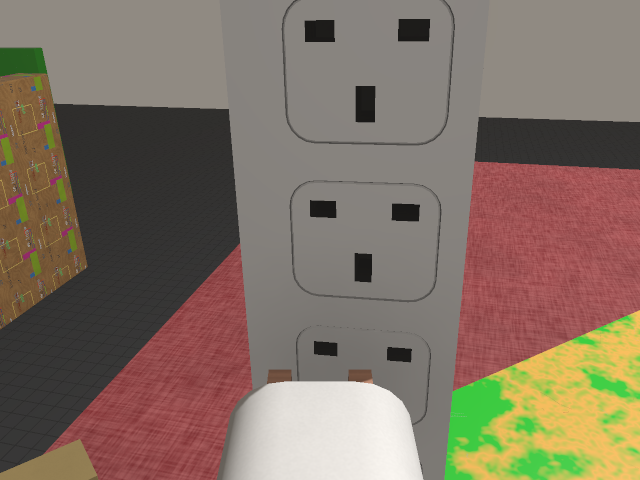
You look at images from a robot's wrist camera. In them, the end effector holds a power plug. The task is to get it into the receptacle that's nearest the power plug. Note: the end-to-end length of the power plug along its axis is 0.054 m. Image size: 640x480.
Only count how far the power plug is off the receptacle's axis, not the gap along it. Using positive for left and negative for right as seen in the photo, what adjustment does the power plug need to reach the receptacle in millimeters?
-10.6 mm
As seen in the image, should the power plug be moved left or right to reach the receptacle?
Right
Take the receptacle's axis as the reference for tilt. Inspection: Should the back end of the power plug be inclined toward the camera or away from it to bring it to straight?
The back end should be inclined 1.7° away from the camera.
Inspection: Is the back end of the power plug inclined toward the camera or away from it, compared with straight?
The back end is inclined 1.7° toward the camera.
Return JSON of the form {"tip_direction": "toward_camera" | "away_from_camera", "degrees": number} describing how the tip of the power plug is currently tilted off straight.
{"tip_direction": "away_from_camera", "degrees": 1.7}
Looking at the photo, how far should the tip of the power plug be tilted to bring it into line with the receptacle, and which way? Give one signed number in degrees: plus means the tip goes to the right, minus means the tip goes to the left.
9.4°
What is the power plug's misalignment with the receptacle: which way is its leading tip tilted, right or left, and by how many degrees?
Left, 9.4 degrees
